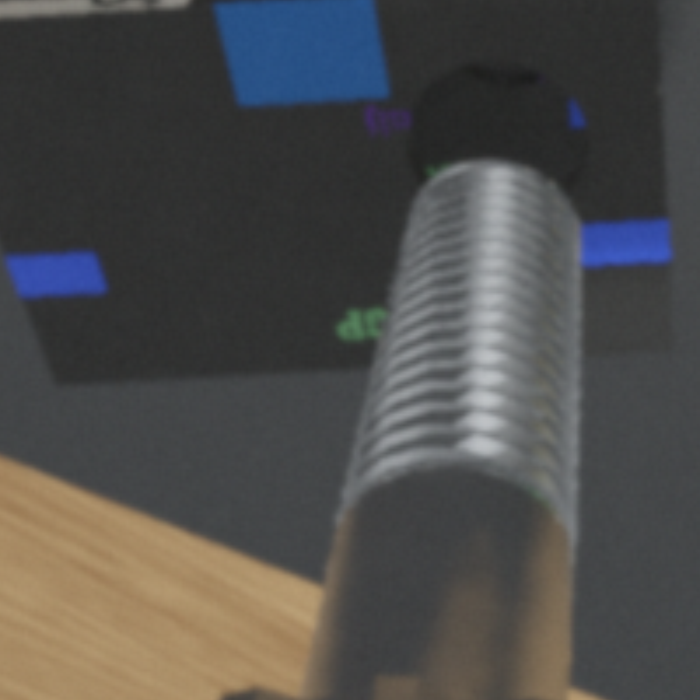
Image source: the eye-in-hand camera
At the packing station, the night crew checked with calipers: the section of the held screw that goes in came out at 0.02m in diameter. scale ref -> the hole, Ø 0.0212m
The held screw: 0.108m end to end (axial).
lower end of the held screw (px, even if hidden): [494, 235]
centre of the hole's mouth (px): [496, 145]
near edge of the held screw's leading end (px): [501, 162]
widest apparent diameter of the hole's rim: 182 px
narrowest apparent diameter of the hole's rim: 159 px
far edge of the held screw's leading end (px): [487, 304]
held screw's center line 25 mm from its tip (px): [478, 359]
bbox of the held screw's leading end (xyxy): [412, 161, 575, 305]
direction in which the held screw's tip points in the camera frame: [-0.02, -0.59, 0.81]
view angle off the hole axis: 29.6°

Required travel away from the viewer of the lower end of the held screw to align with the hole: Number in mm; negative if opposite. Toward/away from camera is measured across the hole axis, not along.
-3.7

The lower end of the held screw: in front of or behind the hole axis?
behind

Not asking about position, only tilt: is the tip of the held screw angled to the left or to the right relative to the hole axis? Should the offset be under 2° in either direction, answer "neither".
neither

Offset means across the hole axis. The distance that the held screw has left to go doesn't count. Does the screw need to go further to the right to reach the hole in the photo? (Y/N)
N

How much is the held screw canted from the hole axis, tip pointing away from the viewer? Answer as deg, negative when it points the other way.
4.0
